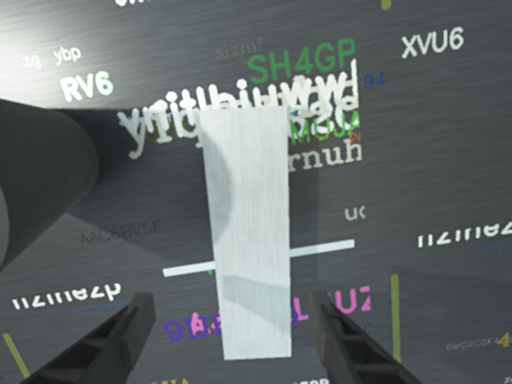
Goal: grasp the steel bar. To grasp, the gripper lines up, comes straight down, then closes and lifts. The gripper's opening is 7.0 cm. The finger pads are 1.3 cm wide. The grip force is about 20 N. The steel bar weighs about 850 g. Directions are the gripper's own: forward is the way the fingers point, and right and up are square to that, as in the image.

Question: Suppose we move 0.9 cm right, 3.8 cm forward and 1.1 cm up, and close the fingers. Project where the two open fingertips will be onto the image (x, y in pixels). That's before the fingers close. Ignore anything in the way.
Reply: [190, 245] and [312, 244]

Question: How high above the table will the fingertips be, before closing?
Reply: 1.1 cm

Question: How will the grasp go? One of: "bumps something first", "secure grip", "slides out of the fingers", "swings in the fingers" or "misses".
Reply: secure grip
